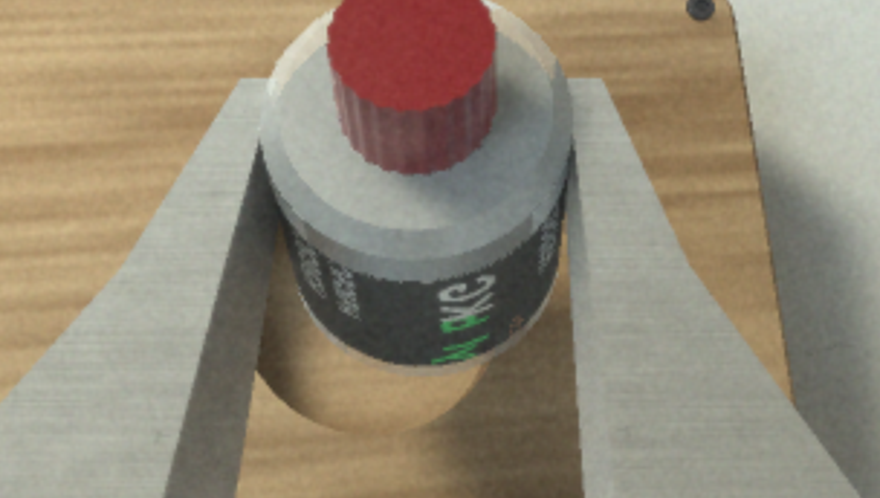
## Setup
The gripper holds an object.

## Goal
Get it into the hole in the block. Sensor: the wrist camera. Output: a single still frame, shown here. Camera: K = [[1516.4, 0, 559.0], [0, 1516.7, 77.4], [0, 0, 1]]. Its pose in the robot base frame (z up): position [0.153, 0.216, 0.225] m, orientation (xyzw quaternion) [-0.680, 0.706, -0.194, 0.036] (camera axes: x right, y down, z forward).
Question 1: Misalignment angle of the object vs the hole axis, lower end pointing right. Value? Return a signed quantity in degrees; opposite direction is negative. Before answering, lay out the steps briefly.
Lower end at (428, 257)
30 mm back along its center line: (418, 130)
If it were straight, that would be at (469, 190)
The difference has a component of 51.2 px left
At about 10.32 px/mm, that's 51.2 / 10.32 = 5.0 mm
Its top leans asin(5.0 / 30) = 10° that way, so its lower end points right
Final answer: 10
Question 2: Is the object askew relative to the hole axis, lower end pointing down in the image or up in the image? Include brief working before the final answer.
Lower end at (428, 257)
30 mm back along its center line: (418, 130)
If it were straight, that would be at (469, 190)
The difference has a component of 59.9 px up in the image
At about 9.99 px/mm, that's 59.9 / 9.99 = 6.0 mm
Its top leans asin(6.0 / 30) = 12° that way, so its lower end points down in the image
Final answer: down
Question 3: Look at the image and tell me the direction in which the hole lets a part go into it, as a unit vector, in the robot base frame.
[0.00, 0.00, -1.00]
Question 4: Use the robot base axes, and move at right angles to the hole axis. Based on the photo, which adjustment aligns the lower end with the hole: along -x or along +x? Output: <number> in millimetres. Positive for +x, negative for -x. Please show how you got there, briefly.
Move right ≈ -4.1 mm, along [-0.07, -1.00, 0.00]
Move down in the image ≈ 1.1 mm, along [-1.00, 0.07, 0.00]
x: -4.1 × -0.07 + 1.1 × -1.0 = -0.8 mm
Final answer: -0.8
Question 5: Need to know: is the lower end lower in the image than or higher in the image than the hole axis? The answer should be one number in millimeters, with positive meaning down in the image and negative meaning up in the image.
-1.1
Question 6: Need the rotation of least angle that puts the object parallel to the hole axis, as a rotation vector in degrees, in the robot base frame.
[9, -12, 0]
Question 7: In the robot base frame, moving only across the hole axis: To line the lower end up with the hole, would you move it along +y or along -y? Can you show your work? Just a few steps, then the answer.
Move right ≈ -4.1 mm, along [-0.07, -1.00, 0.00]
Move down in the image ≈ 1.1 mm, along [-1.00, 0.07, 0.00]
y: -4.1 × -1.0 + 1.1 × 0.07 = 4.2 mm
Final answer: +y
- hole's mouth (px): (373, 299)
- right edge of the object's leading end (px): (540, 255)
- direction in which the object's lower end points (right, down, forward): [-0.04, 0.51, 0.86]
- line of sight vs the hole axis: 12 degrees
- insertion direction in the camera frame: [-0.21, 0.32, 0.92]
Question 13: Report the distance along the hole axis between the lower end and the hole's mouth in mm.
Unclear when looking along the axis: roughly 3 to 23 mm. A side view would help.
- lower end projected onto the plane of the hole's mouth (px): (406, 291)
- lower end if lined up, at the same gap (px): (391, 265)
